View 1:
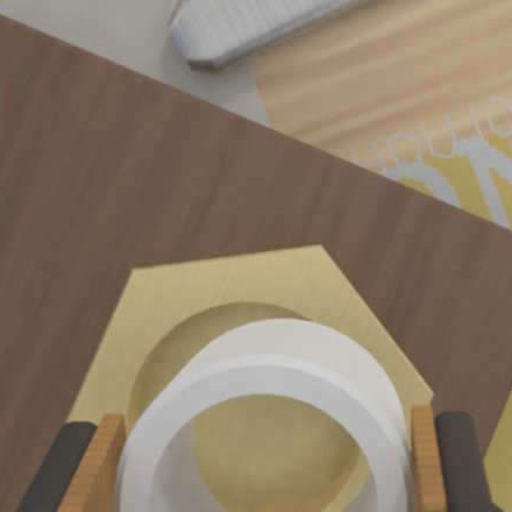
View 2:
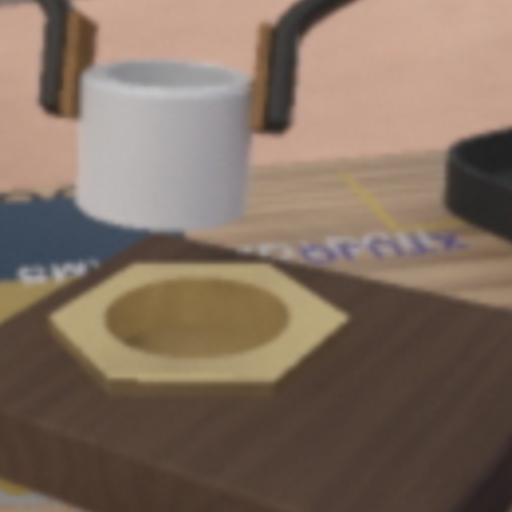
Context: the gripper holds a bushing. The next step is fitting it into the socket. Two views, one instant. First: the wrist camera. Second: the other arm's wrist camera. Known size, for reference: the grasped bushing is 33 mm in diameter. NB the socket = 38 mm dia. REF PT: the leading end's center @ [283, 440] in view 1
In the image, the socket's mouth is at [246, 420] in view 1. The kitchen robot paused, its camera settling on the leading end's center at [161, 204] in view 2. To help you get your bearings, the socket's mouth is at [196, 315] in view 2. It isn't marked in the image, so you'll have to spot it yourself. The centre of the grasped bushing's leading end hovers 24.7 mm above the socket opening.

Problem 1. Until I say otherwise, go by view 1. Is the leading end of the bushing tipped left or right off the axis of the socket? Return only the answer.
right
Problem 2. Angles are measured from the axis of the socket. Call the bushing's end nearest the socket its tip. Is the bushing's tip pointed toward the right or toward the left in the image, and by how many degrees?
Toward the right, 4°
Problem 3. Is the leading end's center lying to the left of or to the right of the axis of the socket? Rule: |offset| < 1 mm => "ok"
right
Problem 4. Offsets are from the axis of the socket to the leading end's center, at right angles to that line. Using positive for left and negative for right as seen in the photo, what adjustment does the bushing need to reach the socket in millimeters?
+6.3 mm
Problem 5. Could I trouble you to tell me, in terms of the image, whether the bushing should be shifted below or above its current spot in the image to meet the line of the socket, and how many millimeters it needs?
Below, 1.8 mm
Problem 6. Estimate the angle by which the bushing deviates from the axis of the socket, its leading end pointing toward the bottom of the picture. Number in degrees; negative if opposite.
-5
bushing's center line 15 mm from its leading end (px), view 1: [273, 475]
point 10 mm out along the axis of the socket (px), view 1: [243, 432]
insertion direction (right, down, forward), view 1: [-0.06, 0.03, 1.00]
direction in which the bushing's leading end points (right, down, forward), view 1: [0.01, -0.05, 1.00]
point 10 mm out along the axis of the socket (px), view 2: [195, 270]
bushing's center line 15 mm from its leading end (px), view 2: [165, 129]
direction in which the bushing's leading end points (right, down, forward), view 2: [-0.03, 0.93, 0.35]
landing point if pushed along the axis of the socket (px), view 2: [164, 317]
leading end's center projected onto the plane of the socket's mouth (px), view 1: [286, 408]
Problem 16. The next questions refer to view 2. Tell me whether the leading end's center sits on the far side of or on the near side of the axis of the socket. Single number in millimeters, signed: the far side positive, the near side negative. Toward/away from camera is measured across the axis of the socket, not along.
-0.6
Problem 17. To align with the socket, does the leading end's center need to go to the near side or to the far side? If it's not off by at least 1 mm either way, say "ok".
ok
